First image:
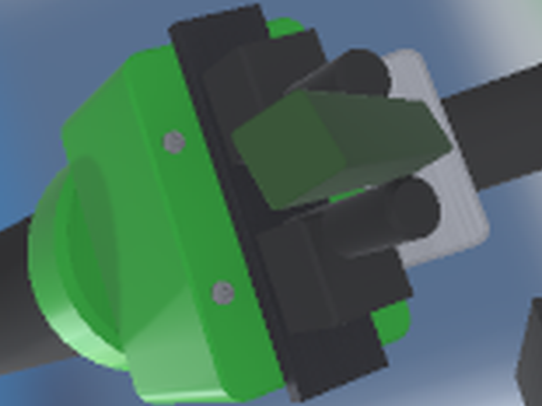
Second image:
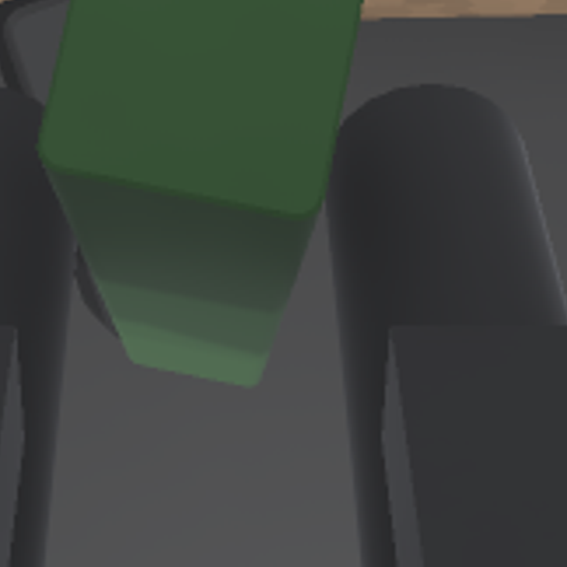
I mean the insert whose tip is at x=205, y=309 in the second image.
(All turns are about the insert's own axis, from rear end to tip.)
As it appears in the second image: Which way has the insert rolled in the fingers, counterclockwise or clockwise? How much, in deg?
clockwise, 12°
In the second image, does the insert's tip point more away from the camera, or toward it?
away
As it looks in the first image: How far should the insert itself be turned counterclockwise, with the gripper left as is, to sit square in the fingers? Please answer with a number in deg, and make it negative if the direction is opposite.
-12
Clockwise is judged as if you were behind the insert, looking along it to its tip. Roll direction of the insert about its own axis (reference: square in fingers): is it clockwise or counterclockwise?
clockwise
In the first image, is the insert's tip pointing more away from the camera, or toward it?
toward
